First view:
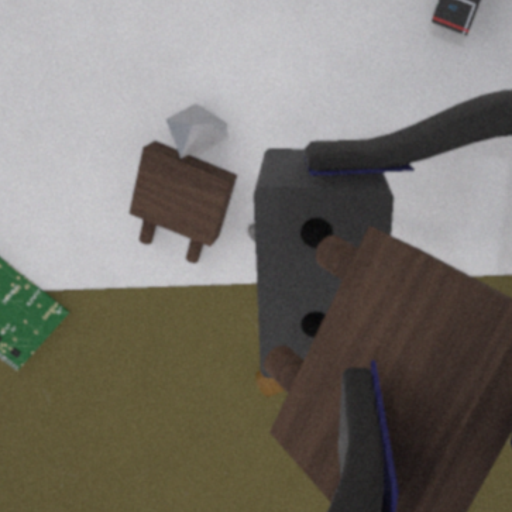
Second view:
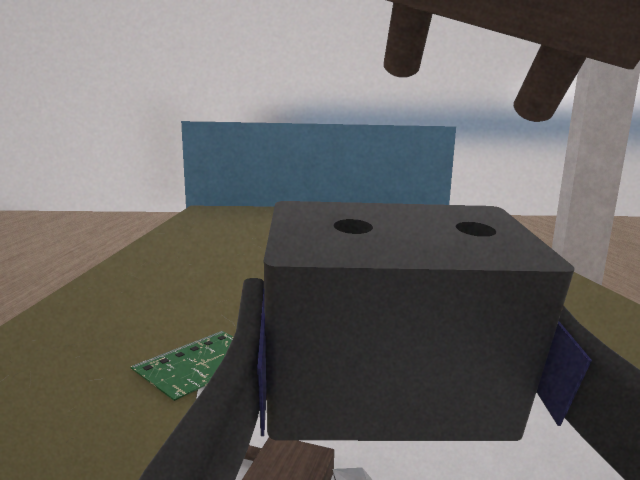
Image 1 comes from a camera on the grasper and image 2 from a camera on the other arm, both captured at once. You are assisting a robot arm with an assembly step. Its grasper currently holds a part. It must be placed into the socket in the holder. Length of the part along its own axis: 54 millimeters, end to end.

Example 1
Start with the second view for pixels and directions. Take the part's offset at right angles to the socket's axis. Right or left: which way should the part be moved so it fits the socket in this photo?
left

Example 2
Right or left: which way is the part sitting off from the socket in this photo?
right

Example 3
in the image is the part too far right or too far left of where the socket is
too far right

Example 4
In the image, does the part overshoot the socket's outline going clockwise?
Yes.

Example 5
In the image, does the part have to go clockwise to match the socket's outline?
No.

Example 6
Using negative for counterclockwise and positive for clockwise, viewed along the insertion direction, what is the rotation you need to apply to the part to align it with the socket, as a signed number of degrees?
-29°

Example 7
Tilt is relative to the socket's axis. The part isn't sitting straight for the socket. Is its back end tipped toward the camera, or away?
Toward

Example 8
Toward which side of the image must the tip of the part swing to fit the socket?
Right

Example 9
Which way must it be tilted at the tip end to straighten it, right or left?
right

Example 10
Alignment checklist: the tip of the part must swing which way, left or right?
right

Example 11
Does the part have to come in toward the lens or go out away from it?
in

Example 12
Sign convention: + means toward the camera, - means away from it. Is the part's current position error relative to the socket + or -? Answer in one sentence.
The error is -.

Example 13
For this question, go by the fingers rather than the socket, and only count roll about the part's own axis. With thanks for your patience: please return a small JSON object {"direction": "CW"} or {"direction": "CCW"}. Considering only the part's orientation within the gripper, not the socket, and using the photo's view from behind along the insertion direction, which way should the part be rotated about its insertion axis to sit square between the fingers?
{"direction": "CCW"}

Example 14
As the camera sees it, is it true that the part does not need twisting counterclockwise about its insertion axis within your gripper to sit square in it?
No
